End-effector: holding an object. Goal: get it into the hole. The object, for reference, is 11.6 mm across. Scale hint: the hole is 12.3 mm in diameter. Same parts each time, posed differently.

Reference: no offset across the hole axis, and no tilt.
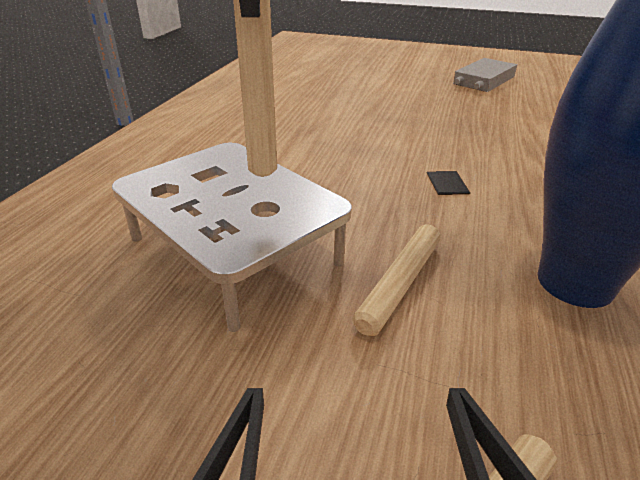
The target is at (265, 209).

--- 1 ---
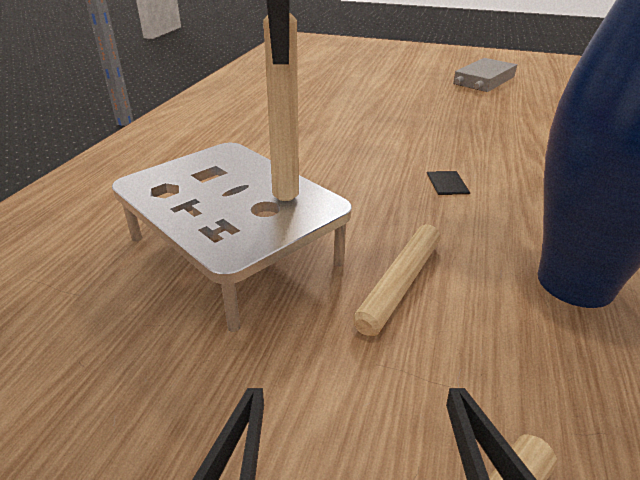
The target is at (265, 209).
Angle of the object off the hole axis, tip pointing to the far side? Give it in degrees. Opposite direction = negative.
-0.1

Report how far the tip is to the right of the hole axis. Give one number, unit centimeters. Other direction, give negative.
0.89
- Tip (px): (285, 196)

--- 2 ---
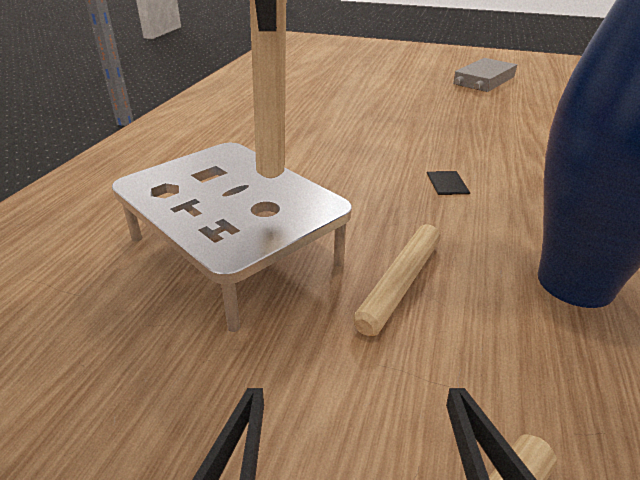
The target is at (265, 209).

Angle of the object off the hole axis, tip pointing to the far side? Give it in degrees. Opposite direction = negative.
5.2

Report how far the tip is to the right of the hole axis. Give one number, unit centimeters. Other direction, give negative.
0.30
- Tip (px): (270, 173)

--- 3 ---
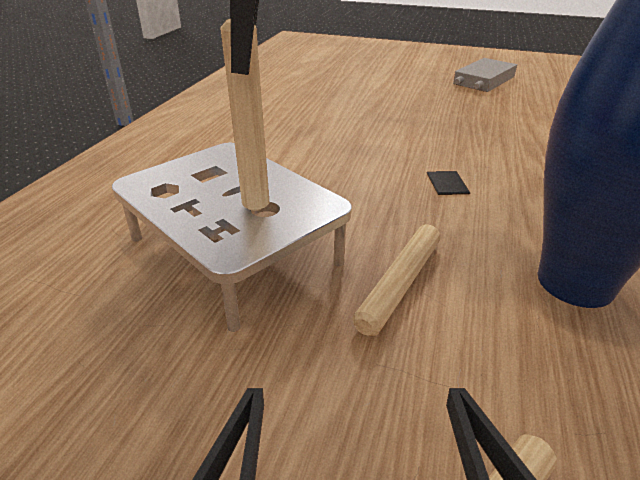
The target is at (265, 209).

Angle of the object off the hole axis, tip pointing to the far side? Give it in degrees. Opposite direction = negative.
2.3

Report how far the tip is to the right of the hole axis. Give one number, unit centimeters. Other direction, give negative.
-0.38
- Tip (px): (256, 205)

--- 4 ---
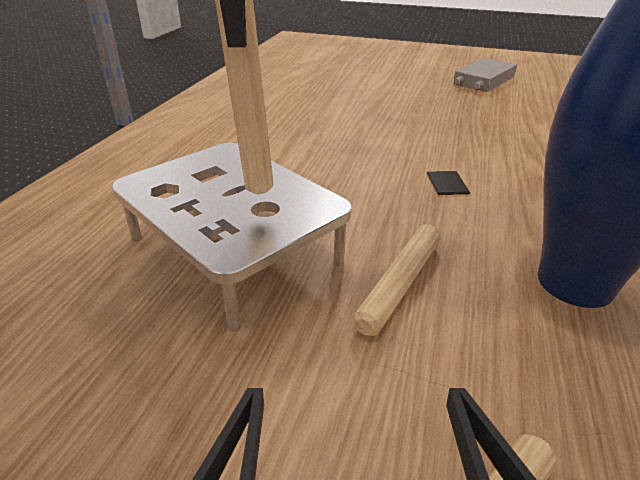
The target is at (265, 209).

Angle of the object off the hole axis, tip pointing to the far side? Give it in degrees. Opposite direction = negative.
3.3

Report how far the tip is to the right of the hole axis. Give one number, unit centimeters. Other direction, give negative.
-0.17
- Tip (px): (259, 189)

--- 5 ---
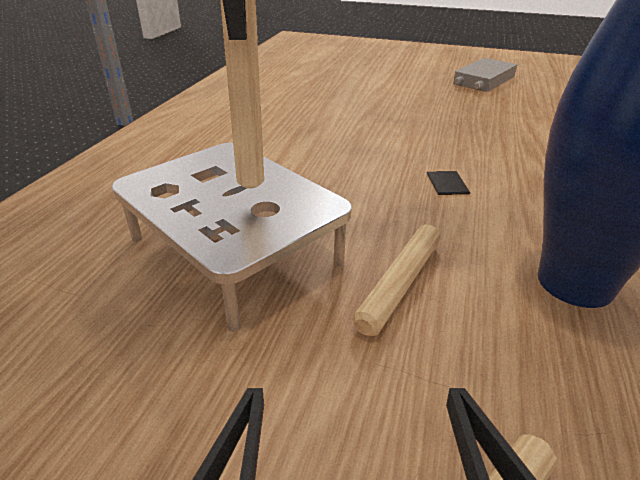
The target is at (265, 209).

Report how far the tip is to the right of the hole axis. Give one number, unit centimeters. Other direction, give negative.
-0.53
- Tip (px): (250, 184)

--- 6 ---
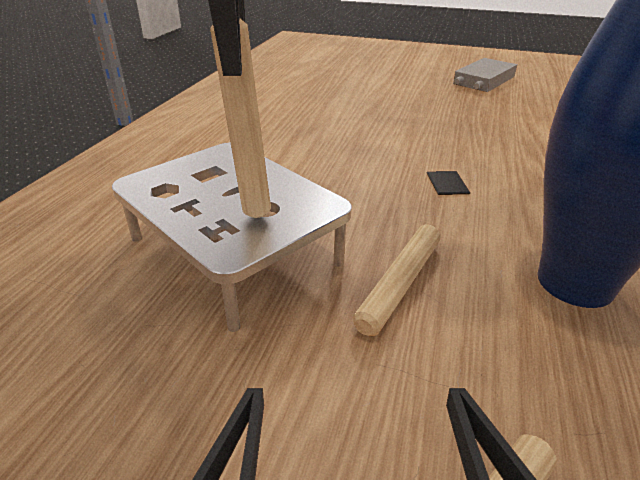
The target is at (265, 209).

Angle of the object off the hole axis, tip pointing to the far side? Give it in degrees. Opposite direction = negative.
1.9

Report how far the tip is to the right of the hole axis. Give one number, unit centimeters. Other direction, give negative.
-0.34
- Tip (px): (257, 212)

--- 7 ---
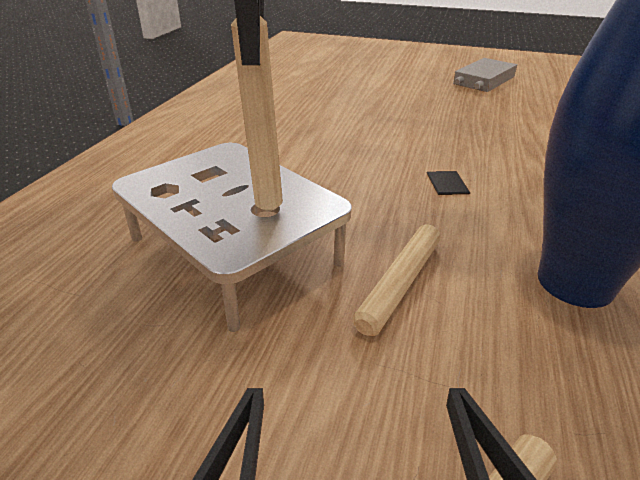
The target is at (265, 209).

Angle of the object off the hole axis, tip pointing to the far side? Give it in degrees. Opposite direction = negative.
1.2

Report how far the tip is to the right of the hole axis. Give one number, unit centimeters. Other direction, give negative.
0.17
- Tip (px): (269, 205)
